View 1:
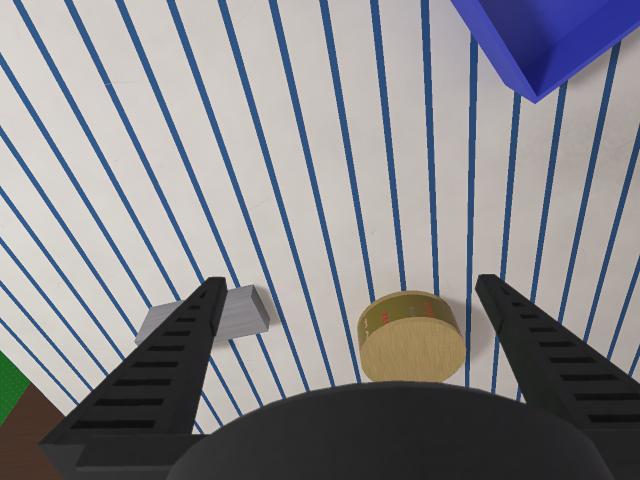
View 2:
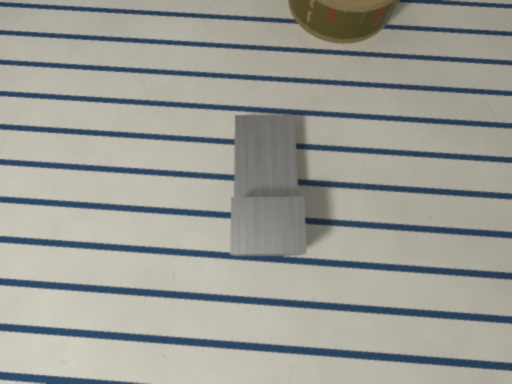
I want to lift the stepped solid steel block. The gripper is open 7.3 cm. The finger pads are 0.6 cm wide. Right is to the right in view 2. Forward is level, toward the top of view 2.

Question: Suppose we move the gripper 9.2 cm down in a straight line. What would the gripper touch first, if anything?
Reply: Nothing
